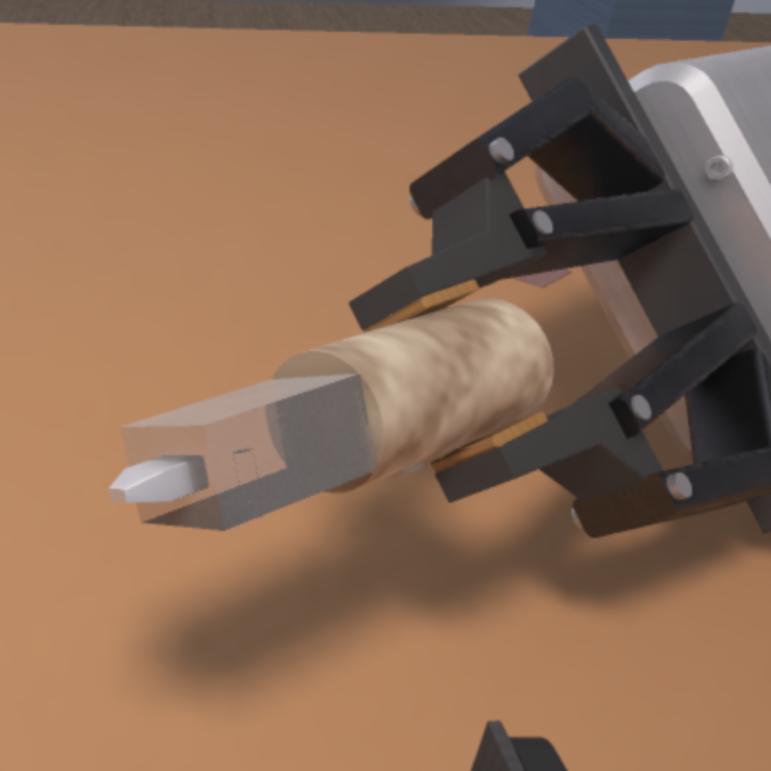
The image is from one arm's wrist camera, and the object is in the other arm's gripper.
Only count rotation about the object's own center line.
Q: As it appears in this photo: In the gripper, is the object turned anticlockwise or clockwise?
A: clockwise
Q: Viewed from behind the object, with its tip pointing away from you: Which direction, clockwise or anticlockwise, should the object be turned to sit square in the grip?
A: clockwise
